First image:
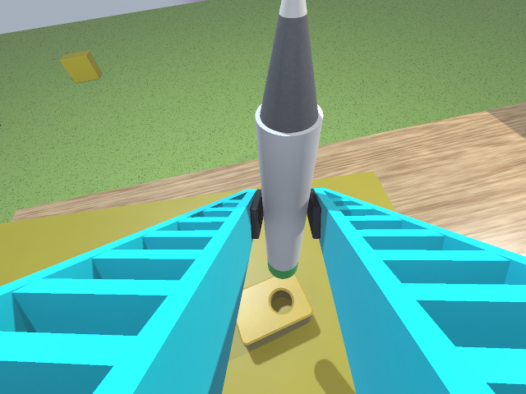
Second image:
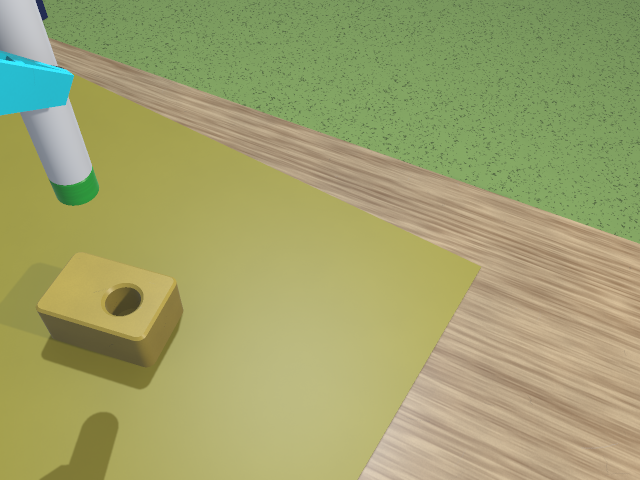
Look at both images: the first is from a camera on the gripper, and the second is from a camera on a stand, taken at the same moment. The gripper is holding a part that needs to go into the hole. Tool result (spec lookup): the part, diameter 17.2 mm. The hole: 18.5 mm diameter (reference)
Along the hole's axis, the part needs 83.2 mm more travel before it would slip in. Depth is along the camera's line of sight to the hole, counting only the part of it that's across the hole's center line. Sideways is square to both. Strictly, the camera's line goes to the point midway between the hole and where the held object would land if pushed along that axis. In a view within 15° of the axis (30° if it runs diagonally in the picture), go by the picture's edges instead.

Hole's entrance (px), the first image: (281, 300)
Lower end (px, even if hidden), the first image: (282, 264)
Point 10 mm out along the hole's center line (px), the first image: (280, 297)
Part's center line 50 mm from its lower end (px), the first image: (284, 219)
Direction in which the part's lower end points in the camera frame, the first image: [0.05, 0.60, 0.80]
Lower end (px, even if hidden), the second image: (78, 191)
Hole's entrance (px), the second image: (122, 299)
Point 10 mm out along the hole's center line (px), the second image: (118, 288)
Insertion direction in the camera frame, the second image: [-0.04, 0.65, 0.76]
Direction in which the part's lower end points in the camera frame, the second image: [-0.05, 0.62, 0.78]
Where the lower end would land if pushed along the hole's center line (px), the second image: (121, 305)
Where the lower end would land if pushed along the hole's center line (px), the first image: (284, 304)
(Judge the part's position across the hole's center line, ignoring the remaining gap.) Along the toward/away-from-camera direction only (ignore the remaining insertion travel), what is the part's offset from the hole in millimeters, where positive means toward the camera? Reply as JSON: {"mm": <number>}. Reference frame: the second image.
{"mm": 3.3}
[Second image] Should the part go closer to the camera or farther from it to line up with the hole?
Farther
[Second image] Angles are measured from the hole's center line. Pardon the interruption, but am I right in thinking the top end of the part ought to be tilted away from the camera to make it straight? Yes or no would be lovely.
Yes
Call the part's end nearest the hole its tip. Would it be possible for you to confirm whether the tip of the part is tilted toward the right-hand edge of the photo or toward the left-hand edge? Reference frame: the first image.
It is tilted toward the left-hand edge.
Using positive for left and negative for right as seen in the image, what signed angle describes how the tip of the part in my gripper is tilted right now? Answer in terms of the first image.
2°
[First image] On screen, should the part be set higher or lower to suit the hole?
higher
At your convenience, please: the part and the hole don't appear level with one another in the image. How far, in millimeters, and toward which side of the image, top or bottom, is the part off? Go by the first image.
Toward the bottom, 2.6 mm
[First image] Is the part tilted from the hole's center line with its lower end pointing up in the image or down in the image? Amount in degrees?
Up, 1 degree
